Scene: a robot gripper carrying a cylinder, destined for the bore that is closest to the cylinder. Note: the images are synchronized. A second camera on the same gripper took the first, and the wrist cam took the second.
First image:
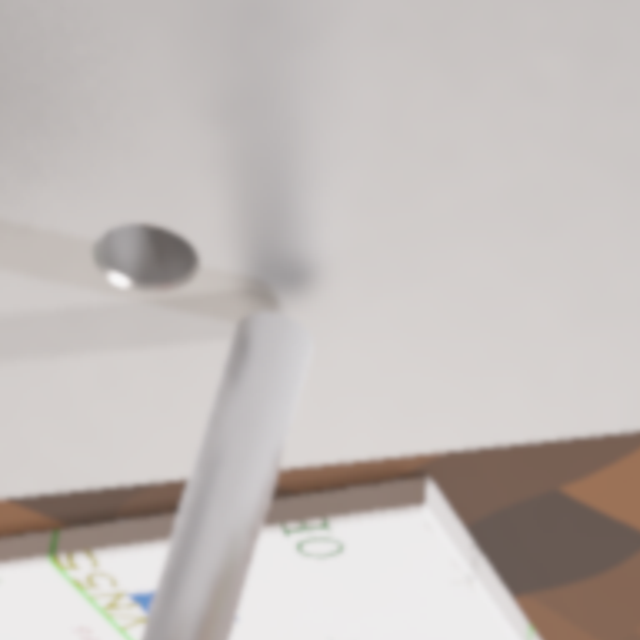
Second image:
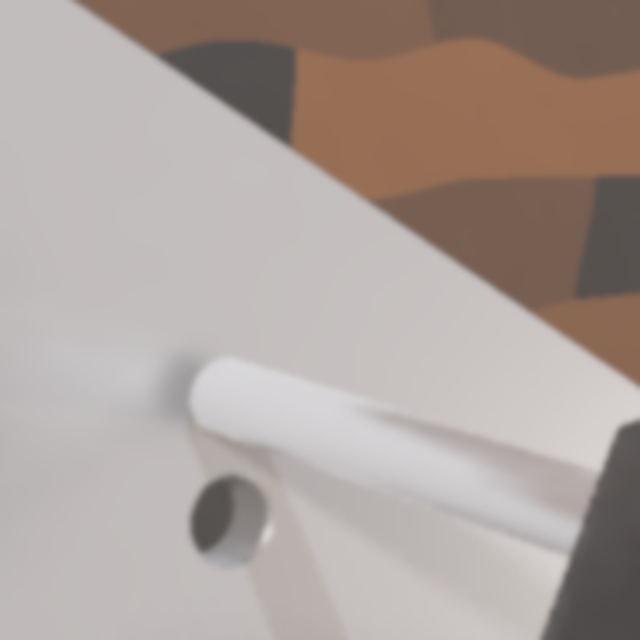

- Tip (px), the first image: (274, 338)
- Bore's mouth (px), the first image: (146, 258)
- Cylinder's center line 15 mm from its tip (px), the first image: (227, 496)
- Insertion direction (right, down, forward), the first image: [0.17, -0.88, 0.44]
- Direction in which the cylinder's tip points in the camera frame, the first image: [0.29, -0.85, 0.45]
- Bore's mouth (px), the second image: (231, 520)
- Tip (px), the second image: (223, 394)
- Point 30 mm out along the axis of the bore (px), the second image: (438, 569)
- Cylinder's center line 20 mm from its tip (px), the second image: (366, 442)
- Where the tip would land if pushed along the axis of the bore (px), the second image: (206, 392)
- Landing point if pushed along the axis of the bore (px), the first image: (278, 308)
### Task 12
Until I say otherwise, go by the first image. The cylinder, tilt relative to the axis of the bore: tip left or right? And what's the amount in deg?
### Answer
7° right
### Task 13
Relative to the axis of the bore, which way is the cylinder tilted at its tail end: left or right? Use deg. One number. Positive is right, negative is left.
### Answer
-7
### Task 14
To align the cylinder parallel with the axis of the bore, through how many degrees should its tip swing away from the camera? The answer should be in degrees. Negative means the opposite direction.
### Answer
-1
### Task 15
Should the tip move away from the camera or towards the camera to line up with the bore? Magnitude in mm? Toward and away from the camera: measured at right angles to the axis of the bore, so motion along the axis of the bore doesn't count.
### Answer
3.9 mm towards
